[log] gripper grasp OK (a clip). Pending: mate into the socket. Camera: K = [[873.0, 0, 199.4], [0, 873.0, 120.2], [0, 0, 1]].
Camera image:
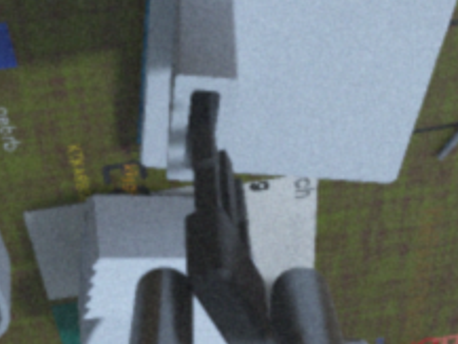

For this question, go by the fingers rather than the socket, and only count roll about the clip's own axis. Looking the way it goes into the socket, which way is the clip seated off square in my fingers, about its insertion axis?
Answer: Counterclockwise
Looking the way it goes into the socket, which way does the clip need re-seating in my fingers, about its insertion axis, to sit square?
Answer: Clockwise
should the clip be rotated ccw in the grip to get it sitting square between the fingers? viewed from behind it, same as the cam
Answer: no
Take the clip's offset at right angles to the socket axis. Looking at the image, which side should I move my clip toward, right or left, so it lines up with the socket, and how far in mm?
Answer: Left, 3.5 mm
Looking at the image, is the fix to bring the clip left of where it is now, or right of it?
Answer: The fix is to bring it left.
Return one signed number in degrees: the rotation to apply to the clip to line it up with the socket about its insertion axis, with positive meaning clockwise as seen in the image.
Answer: 27
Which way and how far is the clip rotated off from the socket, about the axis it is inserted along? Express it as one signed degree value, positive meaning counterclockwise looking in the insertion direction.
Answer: +27°
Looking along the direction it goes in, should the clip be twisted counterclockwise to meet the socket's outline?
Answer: No.
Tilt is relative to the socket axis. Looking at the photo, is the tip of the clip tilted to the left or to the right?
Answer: To the left.
